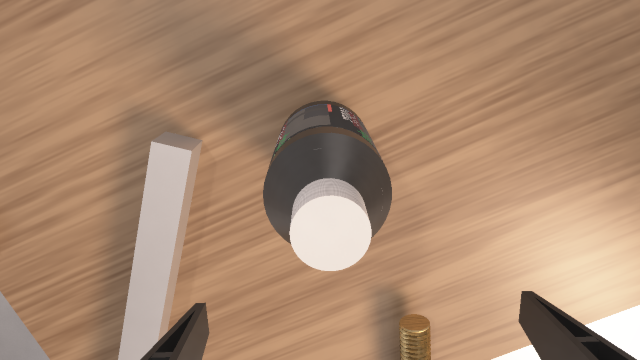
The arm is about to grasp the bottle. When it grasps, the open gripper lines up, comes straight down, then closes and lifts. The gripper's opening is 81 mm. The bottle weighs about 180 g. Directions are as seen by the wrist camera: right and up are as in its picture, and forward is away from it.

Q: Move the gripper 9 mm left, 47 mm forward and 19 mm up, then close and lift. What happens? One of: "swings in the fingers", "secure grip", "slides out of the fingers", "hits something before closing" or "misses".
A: secure grip

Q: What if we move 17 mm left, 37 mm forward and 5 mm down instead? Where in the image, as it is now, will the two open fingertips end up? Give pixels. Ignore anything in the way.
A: [181, 303] and [423, 294]

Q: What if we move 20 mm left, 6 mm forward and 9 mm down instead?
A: [138, 344] and [436, 333]
